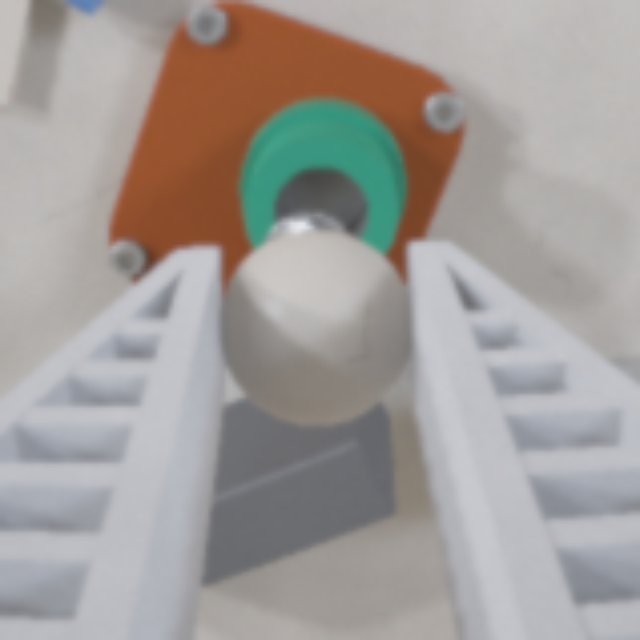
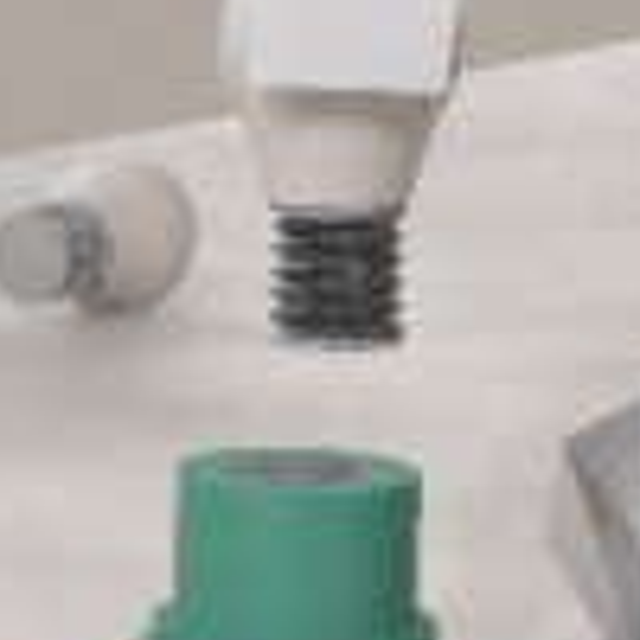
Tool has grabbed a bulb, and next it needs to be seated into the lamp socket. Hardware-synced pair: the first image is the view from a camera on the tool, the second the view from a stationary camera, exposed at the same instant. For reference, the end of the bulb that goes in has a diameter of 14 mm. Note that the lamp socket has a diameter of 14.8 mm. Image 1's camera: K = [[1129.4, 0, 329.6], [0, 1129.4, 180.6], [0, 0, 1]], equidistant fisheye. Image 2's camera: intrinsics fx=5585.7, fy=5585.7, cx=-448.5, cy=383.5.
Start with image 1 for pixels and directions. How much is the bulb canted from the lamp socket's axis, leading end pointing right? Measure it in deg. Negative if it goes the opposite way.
-4
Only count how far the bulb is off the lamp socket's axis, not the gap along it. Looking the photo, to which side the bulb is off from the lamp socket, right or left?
Left
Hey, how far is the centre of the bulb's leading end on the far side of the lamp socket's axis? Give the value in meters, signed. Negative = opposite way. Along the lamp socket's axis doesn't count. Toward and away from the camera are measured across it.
0.003
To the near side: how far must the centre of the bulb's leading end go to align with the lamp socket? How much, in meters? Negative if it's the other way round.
0.003
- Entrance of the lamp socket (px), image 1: [321, 212]
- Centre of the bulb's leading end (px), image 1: [308, 256]
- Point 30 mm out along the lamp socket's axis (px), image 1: [315, 274]
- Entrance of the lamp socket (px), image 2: [298, 469]
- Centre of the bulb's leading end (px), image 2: [335, 343]
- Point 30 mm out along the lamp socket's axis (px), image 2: [308, 167]
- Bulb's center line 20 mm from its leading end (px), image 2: [339, 139]
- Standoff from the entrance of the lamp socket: 0.013 m
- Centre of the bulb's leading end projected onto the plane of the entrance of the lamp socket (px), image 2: [331, 472]
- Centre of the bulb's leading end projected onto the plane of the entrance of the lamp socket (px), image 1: [310, 231]
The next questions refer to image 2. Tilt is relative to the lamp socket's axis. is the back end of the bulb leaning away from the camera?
yes
